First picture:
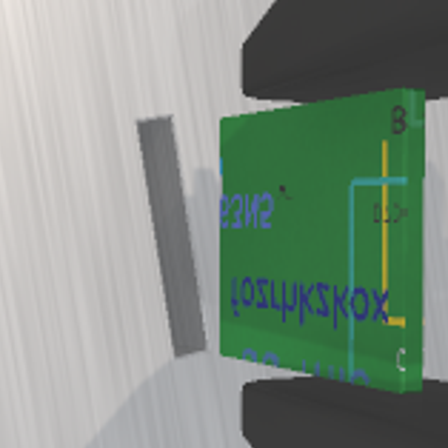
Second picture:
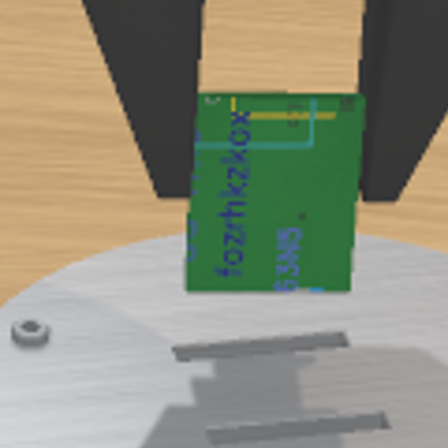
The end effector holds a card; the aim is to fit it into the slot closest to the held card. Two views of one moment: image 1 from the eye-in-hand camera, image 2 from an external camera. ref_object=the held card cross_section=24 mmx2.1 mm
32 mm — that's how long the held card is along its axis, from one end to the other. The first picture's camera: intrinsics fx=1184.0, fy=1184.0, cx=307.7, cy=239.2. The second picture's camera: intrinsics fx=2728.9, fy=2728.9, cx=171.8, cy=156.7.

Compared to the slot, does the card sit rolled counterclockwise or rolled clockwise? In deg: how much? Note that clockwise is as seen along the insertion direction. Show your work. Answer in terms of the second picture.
Across its leading end, its midline runs from (184,289) to (349,289)
Matched to the slot, that would run from (186,296) to (346,281)
So it's rolled about 10° clockwise
Answer: 10 degrees clockwise
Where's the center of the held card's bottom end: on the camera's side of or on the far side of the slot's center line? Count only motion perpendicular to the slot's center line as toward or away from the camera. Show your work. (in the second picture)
The second picture: leading end at (267,289), slot at (261,345)
The first picture: leading end at (228,236), slot at (174,237)
Let g be the gap along the axis, d the offset away from the second picture's camera, and s the offset to the right in the second picture
s ≈ 0.2 mm
In the second picture it looks 8.2 mm out along the axis: 0.83 g + 0.55 d = 8.2
In the first picture it looks 5.4 mm out along the axis: 0.42 g - 0.9 d + 0.12 s = 5.4
Solving: g = 10.6 mm, d = -1.0 mm
Answer: camera's side
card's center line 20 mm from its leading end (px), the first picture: (333,239)
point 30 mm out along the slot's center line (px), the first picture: (320,236)
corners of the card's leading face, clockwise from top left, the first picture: (219,118), (237,119), (236,353), (218,354)
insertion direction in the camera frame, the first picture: [-0.52, 0.00, 0.85]
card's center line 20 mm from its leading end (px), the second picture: (274,169)
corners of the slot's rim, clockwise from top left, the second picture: (173,345), (342,330), (349,345), (179,361)
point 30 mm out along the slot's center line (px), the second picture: (275,169)
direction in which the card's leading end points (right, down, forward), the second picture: [-0.03, 0.87, 0.49]
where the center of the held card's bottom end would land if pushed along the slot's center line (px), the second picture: (262,349)
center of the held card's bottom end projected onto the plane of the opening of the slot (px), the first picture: (183,236)
